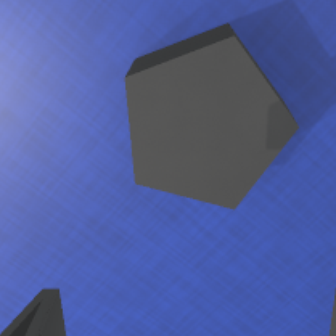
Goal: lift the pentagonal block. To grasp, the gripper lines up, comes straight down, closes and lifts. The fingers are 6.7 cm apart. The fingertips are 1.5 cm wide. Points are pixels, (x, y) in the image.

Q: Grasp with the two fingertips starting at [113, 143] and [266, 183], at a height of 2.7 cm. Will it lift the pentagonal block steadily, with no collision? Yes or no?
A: Yes
